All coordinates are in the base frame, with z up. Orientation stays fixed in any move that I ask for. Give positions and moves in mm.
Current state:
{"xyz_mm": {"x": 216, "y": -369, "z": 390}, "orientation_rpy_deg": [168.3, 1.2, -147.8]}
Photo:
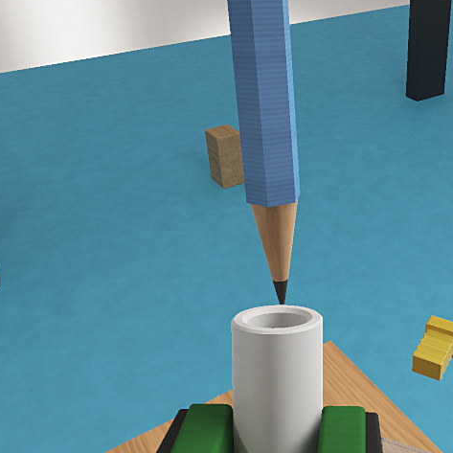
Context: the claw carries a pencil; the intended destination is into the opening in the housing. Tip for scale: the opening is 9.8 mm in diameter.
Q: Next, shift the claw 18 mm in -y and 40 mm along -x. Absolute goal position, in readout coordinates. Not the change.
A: {"x": 176, "y": -387, "z": 390}
